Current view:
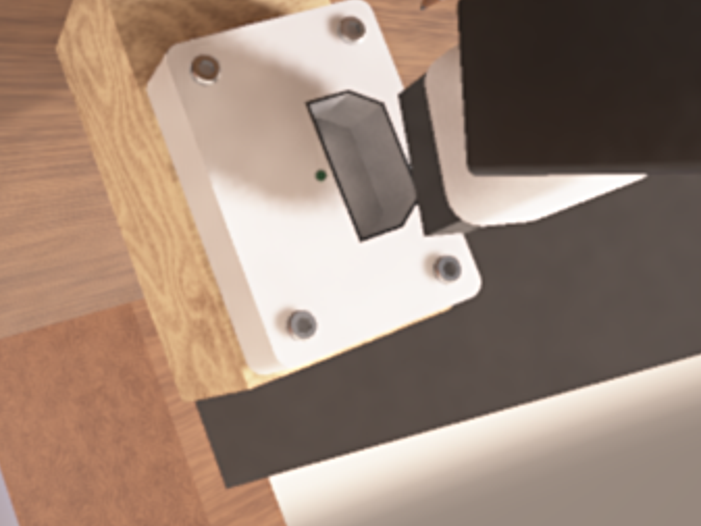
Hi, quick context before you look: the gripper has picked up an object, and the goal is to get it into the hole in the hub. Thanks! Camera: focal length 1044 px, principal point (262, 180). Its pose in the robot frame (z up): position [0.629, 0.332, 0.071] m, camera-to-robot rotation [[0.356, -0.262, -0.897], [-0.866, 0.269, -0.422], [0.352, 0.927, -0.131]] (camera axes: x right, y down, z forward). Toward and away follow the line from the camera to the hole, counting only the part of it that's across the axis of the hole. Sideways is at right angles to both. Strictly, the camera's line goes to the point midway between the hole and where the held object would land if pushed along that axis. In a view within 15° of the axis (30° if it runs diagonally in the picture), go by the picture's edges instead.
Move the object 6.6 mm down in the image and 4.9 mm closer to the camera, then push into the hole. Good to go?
No. That move goes the wrong way. Turn the object 12.7° counterclockwise, as seen from its tail end. Move the object 6.6 mm up in the image and 4.9 mm closer to the camera. Then guide it straight in.
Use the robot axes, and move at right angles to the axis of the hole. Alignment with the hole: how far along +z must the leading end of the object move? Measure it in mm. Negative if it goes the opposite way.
-5.5
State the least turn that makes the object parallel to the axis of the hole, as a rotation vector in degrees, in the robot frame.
[0, 0, 0]
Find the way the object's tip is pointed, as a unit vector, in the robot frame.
[-1.00, -0.06, 0.00]
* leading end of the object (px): (443, 162)
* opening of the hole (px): (367, 160)
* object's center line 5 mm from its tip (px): (458, 154)
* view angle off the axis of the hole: 28.6°
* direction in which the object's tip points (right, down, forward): [-0.30, 0.25, 0.92]
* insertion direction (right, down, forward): [-0.31, 0.25, 0.92]
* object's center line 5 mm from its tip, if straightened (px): (458, 154)
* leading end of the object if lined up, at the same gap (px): (398, 140)
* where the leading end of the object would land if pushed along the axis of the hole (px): (410, 181)
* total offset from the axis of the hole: 8.2 mm
